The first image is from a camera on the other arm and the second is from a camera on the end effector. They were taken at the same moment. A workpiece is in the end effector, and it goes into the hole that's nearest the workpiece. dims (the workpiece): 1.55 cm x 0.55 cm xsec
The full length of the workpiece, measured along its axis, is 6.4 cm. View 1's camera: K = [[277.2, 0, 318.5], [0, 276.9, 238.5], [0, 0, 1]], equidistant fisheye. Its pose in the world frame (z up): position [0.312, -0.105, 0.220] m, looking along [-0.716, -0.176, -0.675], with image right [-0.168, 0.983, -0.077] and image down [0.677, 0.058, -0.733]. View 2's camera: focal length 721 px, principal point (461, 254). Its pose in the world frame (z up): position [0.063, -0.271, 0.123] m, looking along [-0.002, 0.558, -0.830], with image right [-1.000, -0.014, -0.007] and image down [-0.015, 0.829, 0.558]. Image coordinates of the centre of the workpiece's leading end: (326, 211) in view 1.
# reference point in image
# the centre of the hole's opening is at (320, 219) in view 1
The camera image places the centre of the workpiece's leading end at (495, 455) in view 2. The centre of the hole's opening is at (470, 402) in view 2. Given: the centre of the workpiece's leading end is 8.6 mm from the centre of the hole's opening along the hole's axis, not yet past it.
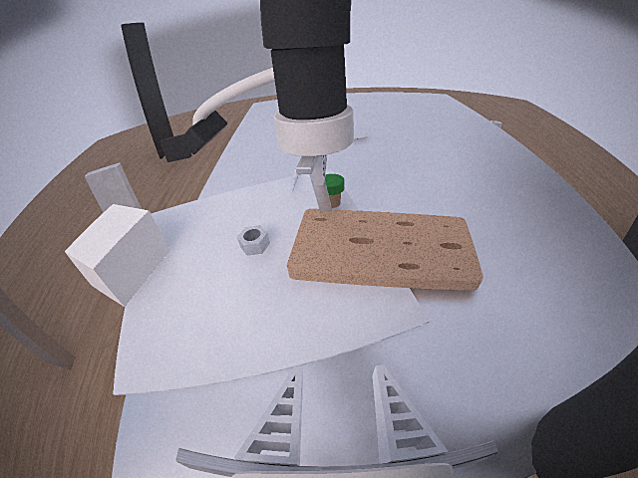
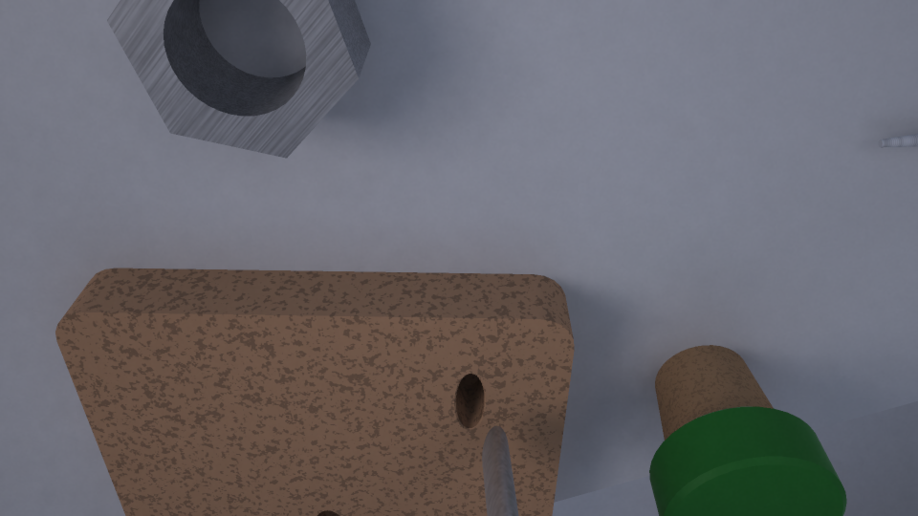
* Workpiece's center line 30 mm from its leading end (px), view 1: (320, 189)
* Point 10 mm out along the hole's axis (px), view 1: (320, 212)
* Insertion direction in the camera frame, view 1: [0.08, 0.73, 0.68]
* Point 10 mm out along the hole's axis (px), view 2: (470, 439)
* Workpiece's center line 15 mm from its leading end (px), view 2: (501, 509)
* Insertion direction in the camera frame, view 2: [0.01, -0.56, 0.83]
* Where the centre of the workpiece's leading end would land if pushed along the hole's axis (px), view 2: (494, 423)
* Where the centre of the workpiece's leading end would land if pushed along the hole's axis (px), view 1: (326, 216)

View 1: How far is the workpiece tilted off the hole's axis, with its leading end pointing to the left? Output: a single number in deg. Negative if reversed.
-9

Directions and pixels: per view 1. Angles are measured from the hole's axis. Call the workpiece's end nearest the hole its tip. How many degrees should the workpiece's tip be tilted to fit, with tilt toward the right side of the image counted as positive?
-9°

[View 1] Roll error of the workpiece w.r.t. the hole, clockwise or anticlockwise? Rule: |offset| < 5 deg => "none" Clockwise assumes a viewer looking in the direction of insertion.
none

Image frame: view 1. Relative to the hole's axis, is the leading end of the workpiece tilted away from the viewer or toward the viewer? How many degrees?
Toward, 4 deg

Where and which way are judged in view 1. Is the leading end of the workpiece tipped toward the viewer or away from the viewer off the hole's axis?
Toward

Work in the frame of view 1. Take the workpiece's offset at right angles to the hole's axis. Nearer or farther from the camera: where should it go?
nearer

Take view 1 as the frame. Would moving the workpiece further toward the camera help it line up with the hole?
Yes

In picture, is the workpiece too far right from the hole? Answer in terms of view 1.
Yes

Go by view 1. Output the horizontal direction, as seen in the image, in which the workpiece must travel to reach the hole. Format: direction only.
left

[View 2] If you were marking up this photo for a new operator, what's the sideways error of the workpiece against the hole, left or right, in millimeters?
Right, 5 mm

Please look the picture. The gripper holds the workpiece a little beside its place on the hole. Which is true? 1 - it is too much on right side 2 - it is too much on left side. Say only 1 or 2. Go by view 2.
1
